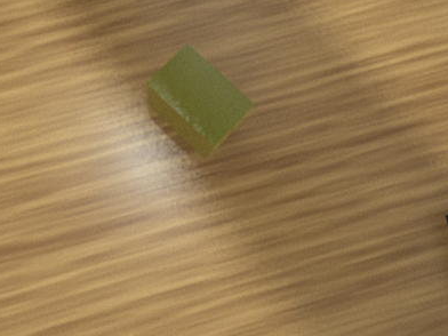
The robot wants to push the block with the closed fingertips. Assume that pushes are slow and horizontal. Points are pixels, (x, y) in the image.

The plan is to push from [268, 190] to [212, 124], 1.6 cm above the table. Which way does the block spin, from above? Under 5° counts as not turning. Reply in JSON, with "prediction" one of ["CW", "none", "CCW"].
{"prediction": "none"}
